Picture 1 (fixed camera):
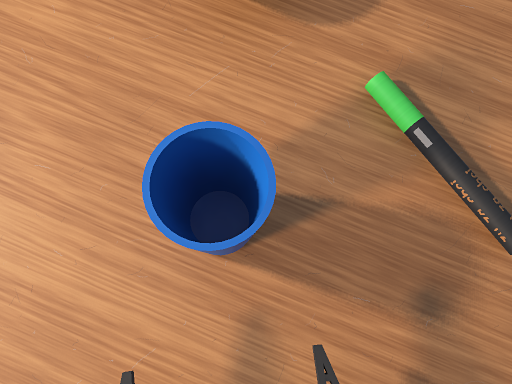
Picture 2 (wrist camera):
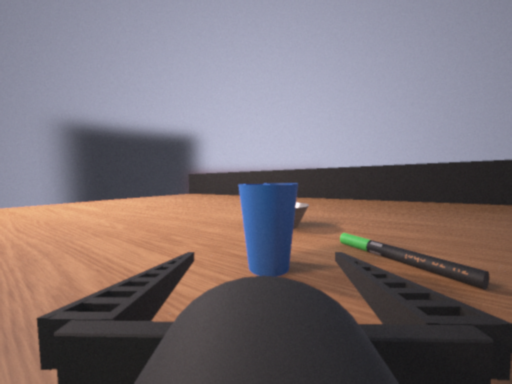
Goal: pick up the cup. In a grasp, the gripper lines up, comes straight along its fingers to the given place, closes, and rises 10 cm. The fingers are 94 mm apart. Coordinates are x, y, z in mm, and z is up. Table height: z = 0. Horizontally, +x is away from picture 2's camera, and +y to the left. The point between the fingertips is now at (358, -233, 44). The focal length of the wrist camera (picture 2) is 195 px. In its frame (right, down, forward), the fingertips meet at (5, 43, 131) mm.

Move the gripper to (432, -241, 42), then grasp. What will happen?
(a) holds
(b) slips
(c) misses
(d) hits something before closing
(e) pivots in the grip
a

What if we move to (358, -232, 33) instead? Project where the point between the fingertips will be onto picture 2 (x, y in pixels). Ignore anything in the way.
(263, 272)

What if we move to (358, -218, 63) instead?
(240, 228)

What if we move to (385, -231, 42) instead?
(260, 245)

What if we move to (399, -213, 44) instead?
(239, 238)

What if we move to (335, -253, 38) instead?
(302, 282)

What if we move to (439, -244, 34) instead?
(271, 236)

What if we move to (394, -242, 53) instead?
(273, 229)

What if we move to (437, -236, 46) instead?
(263, 225)
